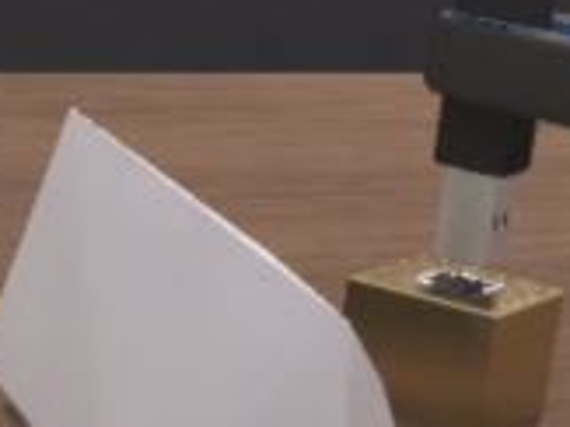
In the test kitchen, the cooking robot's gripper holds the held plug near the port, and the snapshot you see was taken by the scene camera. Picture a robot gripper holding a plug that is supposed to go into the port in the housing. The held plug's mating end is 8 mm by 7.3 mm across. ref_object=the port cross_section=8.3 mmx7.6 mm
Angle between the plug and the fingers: 90 deg
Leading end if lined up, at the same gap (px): [462, 256]
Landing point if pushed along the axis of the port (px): [463, 284]
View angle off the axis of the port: 77 deg
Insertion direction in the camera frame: [-0.17, 0.94, 0.28]
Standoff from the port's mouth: 3.5 mm
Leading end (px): [467, 258]
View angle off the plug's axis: 78 deg
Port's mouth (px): [458, 282]
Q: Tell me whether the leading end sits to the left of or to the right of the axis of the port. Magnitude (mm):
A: Right, 0.7 mm
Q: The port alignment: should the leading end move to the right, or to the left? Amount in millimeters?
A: Left, 0.7 mm
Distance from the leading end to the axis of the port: 0.8 mm
